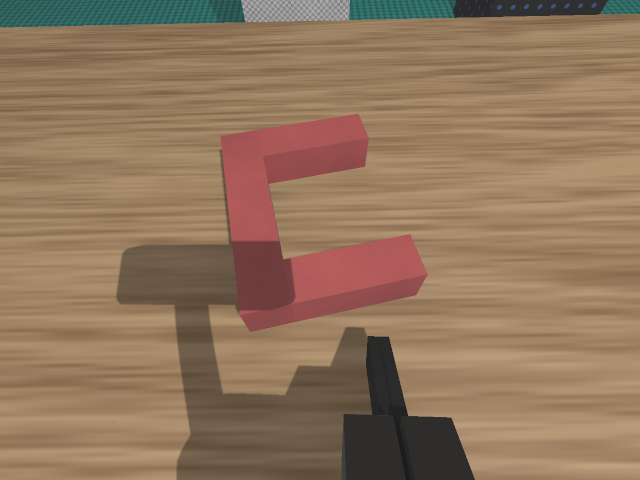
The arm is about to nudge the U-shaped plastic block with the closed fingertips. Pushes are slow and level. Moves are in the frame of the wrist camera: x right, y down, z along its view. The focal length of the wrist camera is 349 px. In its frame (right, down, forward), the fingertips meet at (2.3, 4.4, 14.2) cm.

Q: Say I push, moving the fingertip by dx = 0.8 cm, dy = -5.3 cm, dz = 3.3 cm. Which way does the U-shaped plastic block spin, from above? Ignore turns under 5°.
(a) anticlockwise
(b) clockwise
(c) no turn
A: a

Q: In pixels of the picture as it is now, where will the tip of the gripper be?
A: (381, 223)

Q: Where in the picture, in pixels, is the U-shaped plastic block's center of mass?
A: (294, 212)

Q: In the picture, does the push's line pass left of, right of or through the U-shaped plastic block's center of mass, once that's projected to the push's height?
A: Right of it

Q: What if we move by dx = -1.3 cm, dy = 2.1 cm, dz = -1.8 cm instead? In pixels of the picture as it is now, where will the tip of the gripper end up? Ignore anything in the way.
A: (349, 423)

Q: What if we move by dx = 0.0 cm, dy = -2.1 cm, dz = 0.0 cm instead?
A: (376, 296)
